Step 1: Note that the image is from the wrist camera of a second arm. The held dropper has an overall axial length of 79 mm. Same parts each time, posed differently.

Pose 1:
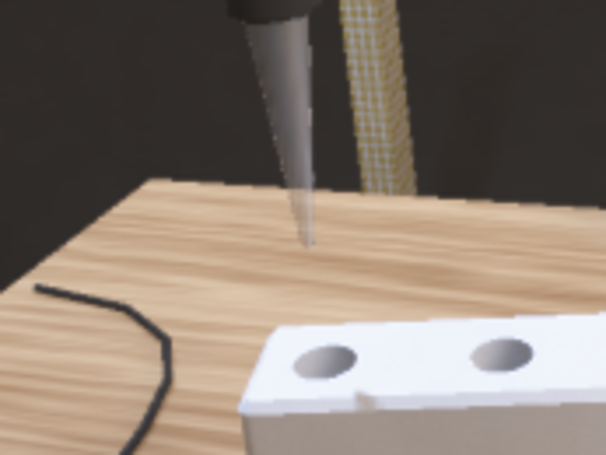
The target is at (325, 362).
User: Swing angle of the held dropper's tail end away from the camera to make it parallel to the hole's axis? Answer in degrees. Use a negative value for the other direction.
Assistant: 0

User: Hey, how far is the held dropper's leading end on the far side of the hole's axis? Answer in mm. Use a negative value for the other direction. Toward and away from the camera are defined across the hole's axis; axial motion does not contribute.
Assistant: 0.0

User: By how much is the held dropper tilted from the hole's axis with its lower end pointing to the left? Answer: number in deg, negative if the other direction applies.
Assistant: 0

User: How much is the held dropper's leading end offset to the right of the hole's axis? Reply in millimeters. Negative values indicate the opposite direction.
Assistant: 0.0

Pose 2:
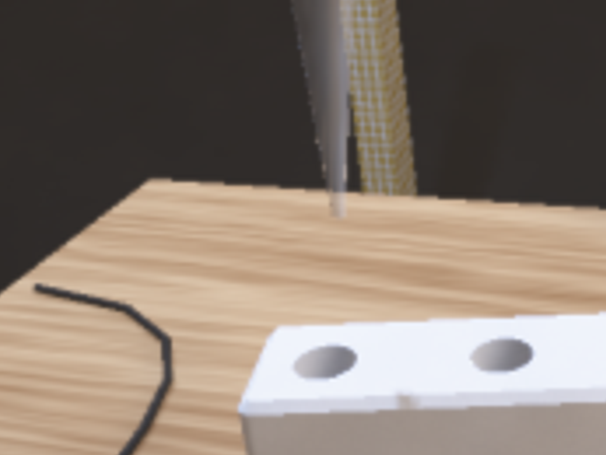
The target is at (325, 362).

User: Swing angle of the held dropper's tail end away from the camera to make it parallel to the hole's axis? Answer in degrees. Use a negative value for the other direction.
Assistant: 1

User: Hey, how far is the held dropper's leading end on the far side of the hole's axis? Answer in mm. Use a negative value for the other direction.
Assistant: 0.1

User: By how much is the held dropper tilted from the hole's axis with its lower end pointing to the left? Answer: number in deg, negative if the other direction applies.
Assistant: 3

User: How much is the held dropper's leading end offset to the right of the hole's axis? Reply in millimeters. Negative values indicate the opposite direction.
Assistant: 5.5

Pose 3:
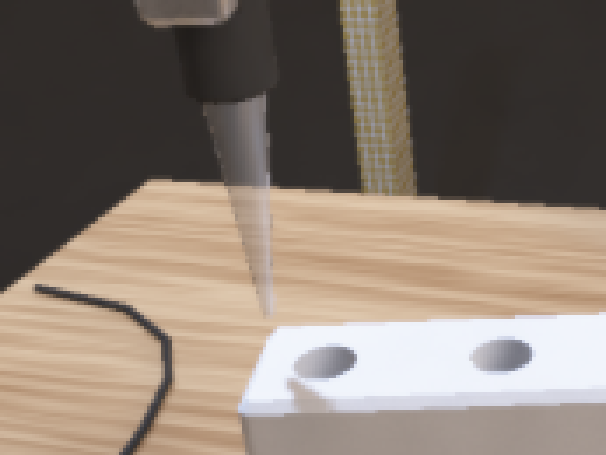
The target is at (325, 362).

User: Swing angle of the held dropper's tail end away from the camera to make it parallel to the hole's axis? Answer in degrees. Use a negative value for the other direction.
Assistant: 0

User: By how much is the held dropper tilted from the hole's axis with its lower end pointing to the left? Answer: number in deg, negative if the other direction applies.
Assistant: 0

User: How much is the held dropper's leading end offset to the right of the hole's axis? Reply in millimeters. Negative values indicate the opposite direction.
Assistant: -8.1

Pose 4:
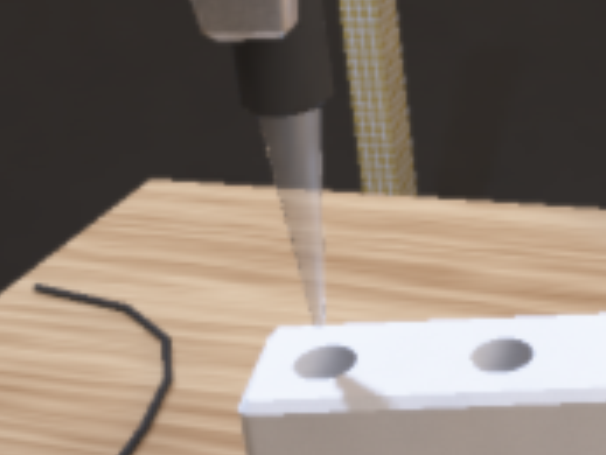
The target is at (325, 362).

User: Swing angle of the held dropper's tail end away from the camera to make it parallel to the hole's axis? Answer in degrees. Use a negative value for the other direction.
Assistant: 0

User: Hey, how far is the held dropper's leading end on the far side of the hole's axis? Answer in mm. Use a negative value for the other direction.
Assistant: -0.2

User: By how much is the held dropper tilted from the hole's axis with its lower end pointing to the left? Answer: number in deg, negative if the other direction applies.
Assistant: 0

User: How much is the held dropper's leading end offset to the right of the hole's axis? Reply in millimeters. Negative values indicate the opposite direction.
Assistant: -0.1

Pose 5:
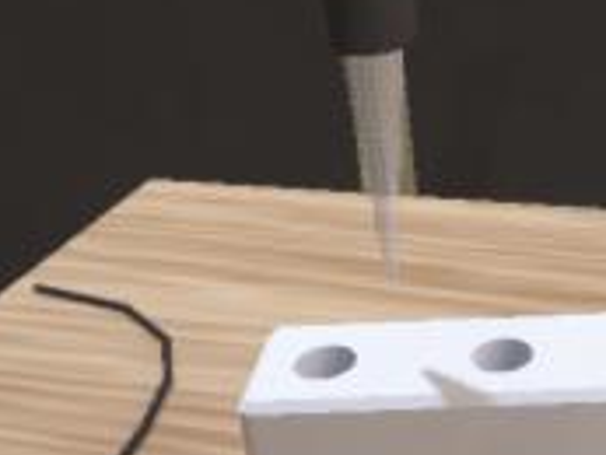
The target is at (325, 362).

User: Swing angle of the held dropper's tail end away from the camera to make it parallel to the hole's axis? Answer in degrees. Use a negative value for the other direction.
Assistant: -2

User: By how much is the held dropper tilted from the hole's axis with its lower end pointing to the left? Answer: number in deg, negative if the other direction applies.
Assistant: 2

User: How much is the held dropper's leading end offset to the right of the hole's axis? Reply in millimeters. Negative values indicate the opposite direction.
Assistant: 13.1

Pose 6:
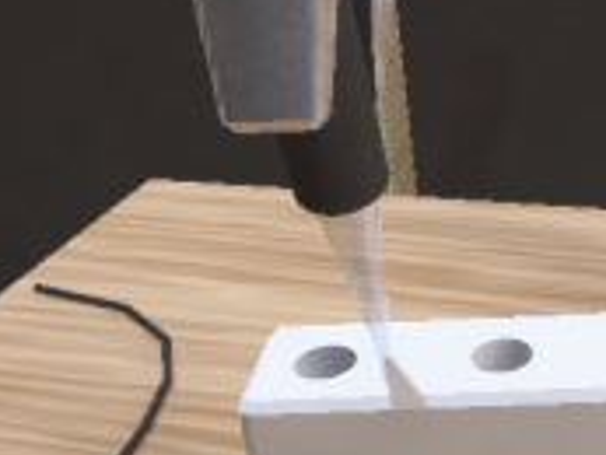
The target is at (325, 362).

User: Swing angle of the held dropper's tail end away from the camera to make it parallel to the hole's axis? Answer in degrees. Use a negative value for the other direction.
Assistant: 19

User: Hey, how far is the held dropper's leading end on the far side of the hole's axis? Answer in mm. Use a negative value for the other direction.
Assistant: -2.4

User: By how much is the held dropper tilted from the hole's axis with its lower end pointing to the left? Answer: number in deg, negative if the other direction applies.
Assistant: -5

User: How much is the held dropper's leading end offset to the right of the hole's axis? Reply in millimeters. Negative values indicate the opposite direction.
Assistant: 10.3

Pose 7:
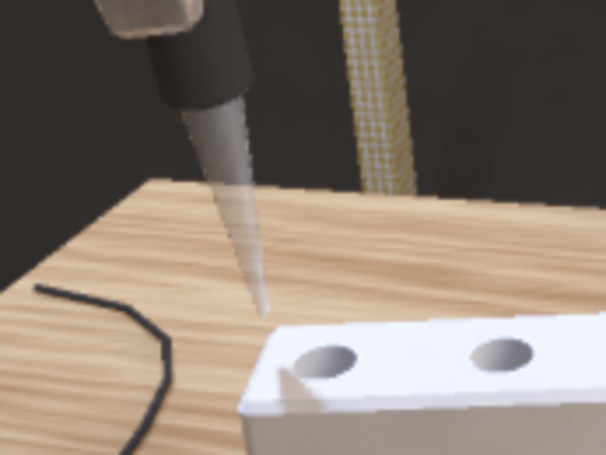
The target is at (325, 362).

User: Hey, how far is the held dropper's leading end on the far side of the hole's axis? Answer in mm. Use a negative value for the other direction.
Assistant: 4.9

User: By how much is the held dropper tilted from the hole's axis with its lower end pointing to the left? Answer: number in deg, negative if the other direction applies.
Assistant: -4

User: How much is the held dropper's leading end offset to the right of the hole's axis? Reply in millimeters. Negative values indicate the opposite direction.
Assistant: -9.0

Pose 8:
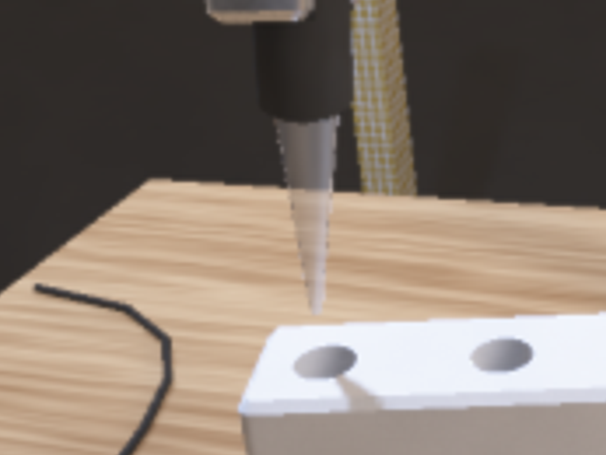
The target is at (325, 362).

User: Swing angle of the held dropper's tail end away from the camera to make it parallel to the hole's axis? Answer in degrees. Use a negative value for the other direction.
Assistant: 10

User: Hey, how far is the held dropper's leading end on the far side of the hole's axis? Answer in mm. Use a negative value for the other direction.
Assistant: 0.1

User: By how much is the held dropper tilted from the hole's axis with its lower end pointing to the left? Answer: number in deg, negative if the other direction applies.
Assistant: 4

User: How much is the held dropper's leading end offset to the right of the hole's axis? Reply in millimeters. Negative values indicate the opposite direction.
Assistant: -0.3
